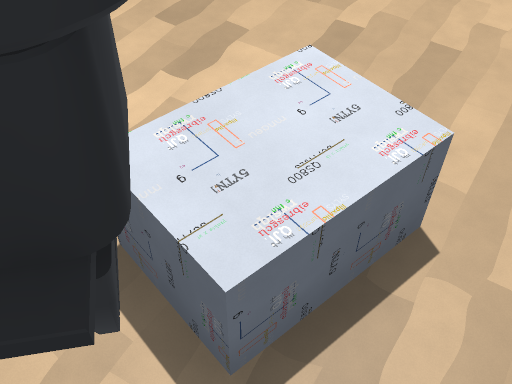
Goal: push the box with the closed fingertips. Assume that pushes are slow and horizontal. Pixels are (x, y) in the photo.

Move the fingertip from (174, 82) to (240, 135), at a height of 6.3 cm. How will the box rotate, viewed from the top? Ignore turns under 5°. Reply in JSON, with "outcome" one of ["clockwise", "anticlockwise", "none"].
{"outcome": "none"}

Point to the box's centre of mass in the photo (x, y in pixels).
(274, 192)
